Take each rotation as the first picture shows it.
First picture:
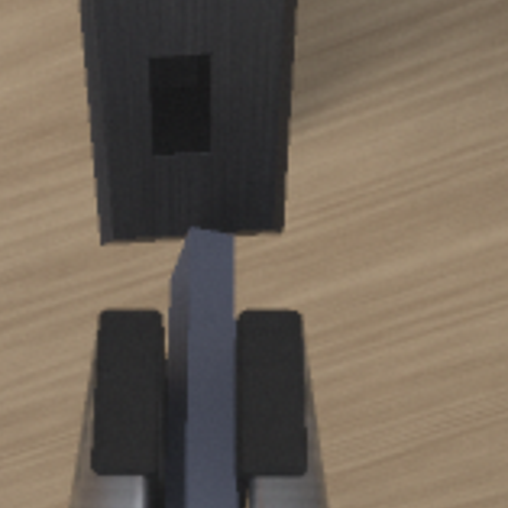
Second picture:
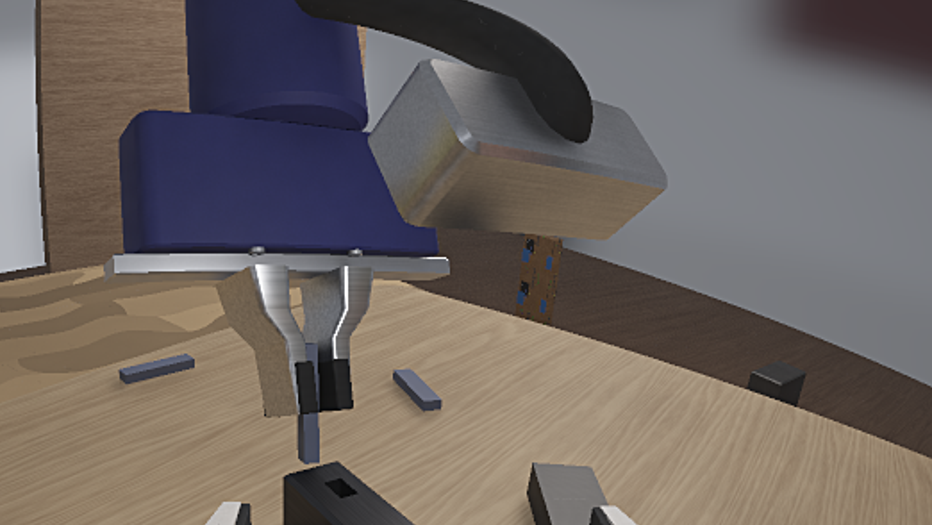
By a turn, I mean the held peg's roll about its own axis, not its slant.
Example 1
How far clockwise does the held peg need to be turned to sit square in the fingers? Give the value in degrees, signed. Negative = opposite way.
-15
